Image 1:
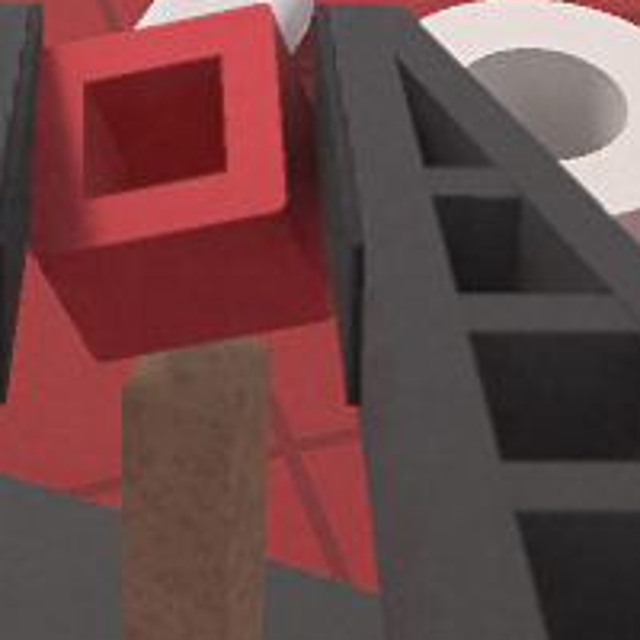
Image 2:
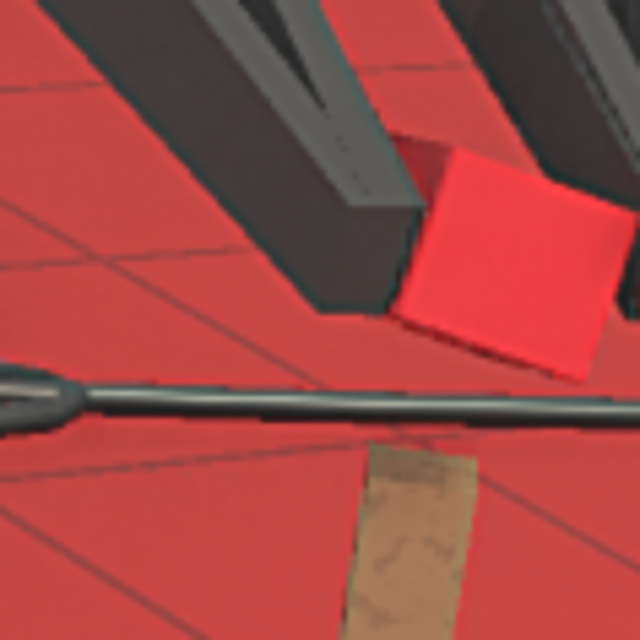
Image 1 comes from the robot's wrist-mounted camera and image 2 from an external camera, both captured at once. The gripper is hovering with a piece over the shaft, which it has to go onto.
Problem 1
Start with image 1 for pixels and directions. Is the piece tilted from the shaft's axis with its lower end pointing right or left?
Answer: Right
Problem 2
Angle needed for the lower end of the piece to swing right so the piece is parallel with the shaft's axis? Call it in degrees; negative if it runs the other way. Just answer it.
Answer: -16
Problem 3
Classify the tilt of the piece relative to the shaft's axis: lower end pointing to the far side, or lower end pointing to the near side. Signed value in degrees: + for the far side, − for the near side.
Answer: 14
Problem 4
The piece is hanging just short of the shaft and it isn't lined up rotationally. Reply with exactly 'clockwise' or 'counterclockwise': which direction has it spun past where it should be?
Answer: counterclockwise
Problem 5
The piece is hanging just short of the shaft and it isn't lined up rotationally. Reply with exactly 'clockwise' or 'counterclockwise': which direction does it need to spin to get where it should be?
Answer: clockwise
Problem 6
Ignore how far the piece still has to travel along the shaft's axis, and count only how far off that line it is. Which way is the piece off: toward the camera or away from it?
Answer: Away from the camera, 1.1 mm.
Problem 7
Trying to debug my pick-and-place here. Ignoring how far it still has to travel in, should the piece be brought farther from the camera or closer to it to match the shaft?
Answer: Closer
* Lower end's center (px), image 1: [209, 238]
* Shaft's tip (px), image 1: [197, 366]
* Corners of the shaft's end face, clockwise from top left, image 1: [165, 312], [271, 343], [230, 423], [121, 390]
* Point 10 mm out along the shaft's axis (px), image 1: [198, 243]
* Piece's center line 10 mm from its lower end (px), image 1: [161, 142]
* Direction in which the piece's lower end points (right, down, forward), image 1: [0.28, 0.69, 0.67]
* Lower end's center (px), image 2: [442, 339]
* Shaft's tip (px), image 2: [423, 468]
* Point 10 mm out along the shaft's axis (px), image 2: [447, 324]
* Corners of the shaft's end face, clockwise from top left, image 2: [370, 442], [476, 458], [477, 494], [369, 477]
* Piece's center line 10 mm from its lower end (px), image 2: [492, 193]
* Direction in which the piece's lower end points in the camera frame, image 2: [-0.32, 0.95, 0.00]
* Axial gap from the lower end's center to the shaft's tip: 9.4 mm
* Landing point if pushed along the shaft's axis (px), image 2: [420, 474]
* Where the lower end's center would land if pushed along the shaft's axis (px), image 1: [207, 353]
